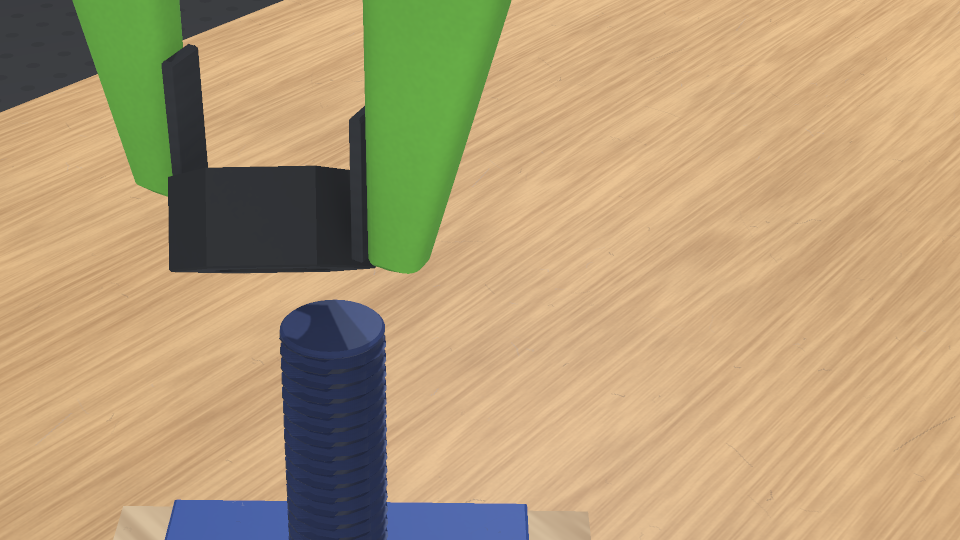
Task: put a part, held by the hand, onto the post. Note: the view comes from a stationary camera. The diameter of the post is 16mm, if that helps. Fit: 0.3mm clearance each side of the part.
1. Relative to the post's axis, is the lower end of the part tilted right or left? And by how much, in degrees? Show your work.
Lower end at (273, 270)
10 mm back along its center line: (272, 200)
If it were straight, that would be at (270, 207)
The difference has a component of 1.6 px right
At about 7.15 px/mm, that's 1.6 / 7.15 = 0.2 mm
Its upper end leans asin(0.2 / 10) = 1° that way, so its lower end points left
Answer: Left, 1°

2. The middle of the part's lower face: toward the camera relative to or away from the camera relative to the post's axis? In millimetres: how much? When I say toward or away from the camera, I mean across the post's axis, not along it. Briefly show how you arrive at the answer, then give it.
Lower end at (273, 270), post at (332, 325)
Gap along the axis ≈ 9.7 mm
Pushed straight on, it lands at (276, 327)
Its miss has a component of 0.6 px toward the camera
Scale that way ≈ 3.6 px/mm
Offset = 0.6 / 3.6 = 0.2 mm
Answer: Toward, 0.2 mm

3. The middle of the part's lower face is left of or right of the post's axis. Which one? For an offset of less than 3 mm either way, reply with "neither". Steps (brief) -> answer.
Lower end at (273, 270), post at (332, 325)
Gap along the axis ≈ 9.7 mm
Pushed straight on, it lands at (276, 327)
Its miss has a component of 56.4 px left
Scale that way ≈ 6.91 px/mm
Offset = 56.4 / 6.91 = 8.2 mm
Answer: Left

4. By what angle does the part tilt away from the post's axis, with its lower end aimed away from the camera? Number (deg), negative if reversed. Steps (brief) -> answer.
If it were straight, the part would be seen about 60° from end-on
It's seen about 92° from end-on
Its upper end leans 92 - 60 = 32° away from the camera, so its lower end points toward the camera
Answer: -32
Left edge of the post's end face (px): (282, 327)
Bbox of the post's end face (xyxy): [282, 299, 381, 351]
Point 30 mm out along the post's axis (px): (327, 138)
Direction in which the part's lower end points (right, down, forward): [0.02, 1.00, -0.03]
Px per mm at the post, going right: 6.9
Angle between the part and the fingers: 38°
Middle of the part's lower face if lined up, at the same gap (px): (330, 267)
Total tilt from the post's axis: 31°
